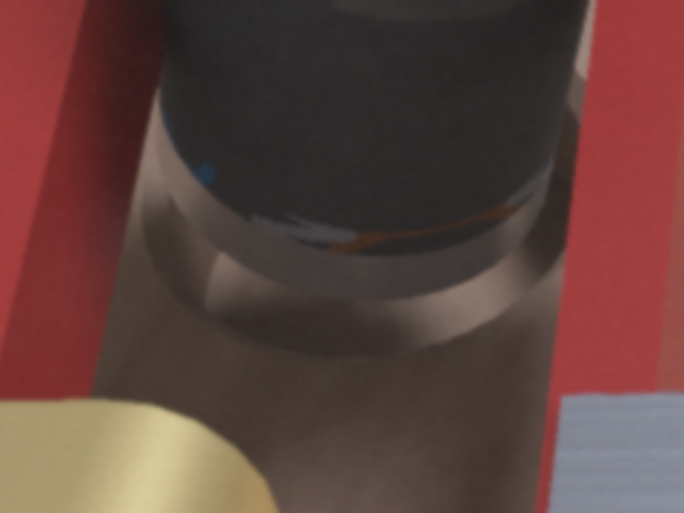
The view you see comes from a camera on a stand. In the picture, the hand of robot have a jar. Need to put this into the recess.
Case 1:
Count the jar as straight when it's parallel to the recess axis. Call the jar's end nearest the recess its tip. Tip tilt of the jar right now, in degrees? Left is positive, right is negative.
+16°
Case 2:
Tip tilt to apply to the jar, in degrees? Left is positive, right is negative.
-16°
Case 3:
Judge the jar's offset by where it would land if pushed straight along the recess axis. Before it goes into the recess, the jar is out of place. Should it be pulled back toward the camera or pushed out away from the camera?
Pushed out
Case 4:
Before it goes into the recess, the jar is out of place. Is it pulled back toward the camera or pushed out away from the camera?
Pulled back
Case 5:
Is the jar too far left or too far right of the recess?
left
